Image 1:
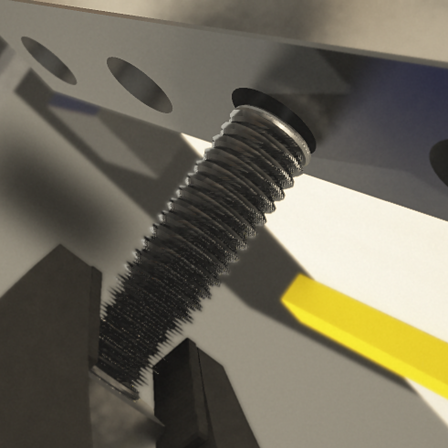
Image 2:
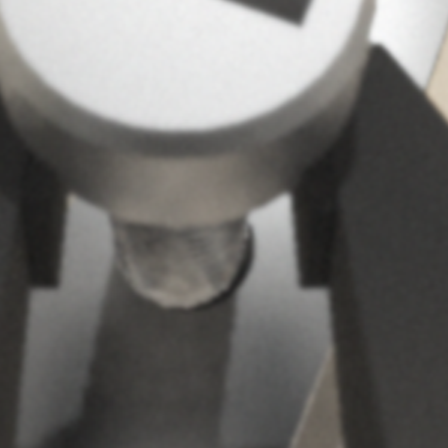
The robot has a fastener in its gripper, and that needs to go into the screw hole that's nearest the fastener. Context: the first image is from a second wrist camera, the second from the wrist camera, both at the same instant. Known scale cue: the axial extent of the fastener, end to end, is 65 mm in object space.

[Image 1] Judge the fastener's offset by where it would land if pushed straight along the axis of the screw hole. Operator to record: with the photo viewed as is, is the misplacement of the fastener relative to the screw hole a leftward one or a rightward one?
Rightward
